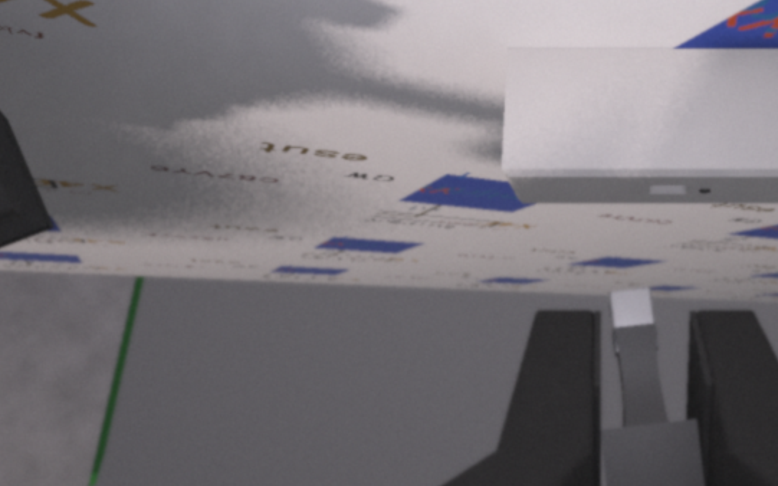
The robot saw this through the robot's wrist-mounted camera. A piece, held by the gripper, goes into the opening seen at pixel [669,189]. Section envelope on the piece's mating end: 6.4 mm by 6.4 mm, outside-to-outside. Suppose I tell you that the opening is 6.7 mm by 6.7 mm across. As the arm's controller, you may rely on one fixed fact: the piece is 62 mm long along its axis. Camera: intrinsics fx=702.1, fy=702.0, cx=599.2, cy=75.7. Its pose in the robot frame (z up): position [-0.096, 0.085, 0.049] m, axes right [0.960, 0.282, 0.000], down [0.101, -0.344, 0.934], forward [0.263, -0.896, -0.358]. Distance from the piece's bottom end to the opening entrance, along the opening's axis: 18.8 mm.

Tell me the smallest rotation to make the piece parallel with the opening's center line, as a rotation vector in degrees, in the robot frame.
[8, -4, 0]
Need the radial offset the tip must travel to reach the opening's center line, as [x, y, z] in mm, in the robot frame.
[11.6, -11.1, 0.0]
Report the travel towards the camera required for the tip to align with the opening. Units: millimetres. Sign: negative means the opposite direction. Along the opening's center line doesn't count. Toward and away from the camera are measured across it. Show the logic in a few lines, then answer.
Tip at [629, 293], opening at [669, 189]
Gap along the axis ≈ 18.8 mm
Pushed straight in, it lands at [627, 172]
Its miss has a component of 18.3 px nearer to the camera
Scale that way ≈ 1.27 px/mm
Offset = 18.3 / 1.27 = 14.4 mm
=> -14.4
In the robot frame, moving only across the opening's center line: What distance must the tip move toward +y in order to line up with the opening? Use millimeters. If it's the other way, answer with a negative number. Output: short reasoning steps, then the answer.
Move to the right ≈ 7.0 mm, along [0.94, 0.35, 0.00]
Move further from the camera ≈ 14.5 mm, along [0.35, -0.94, 0.00]
y: 7.0 × 0.35 + 14.5 × -0.94 = -11.2 mm
=> -11.2
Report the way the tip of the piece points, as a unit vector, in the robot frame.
[-0.07, -0.13, -0.99]
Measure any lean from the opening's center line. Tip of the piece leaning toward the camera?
No
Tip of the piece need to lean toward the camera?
Yes
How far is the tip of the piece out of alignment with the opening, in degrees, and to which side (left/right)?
6 degrees, left
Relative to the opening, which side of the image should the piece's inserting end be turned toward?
Right
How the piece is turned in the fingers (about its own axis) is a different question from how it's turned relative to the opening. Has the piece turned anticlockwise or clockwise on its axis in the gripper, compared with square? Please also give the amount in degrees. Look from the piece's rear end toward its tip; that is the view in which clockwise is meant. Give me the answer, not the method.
0 degrees
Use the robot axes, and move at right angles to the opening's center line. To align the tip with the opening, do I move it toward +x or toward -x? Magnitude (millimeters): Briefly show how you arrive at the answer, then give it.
Move to the right ≈ 7.0 mm, along [0.94, 0.35, 0.00]
Move further from the camera ≈ 14.5 mm, along [0.35, -0.94, 0.00]
x: 7.0 × 0.94 + 14.5 × 0.35 = 11.7 mm
=> +x, 11.7 mm
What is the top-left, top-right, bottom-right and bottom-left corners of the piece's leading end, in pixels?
[608, 291], [651, 287], [648, 294], [608, 299]
